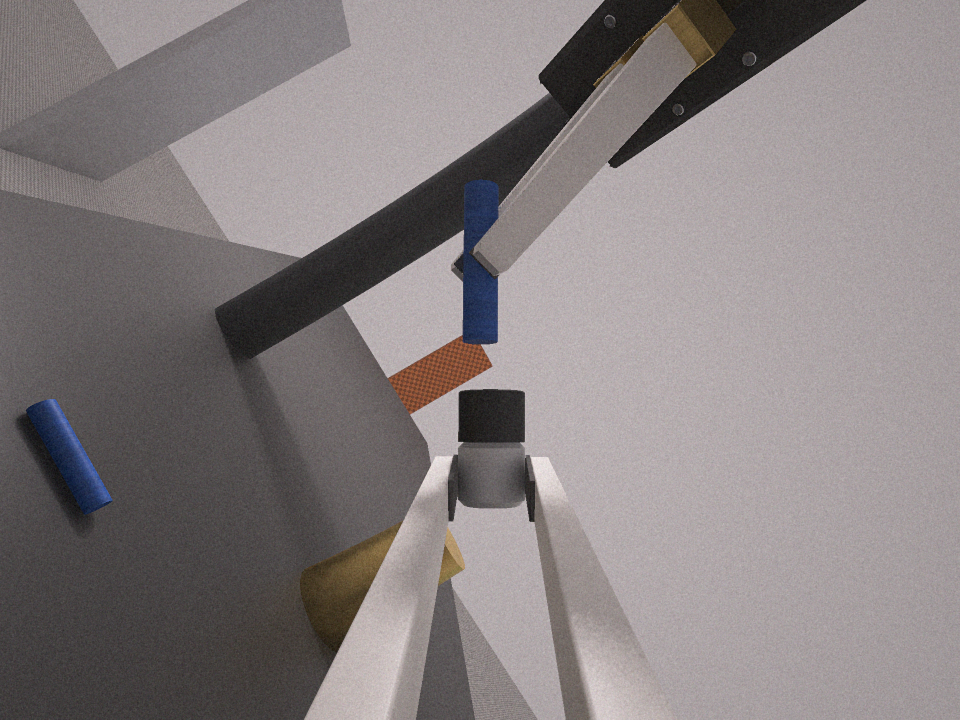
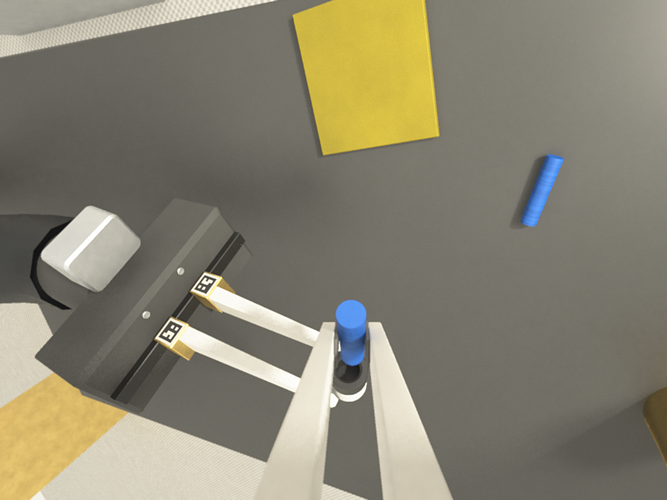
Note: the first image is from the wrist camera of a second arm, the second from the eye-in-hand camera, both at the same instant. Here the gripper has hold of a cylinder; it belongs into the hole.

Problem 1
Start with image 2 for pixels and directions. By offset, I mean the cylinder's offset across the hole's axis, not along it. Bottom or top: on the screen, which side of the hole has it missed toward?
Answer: top

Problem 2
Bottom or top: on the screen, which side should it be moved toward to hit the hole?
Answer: bottom

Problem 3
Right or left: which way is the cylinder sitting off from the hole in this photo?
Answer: right

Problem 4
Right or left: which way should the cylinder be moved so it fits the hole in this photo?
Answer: left

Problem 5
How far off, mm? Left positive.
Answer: -2.1 mm
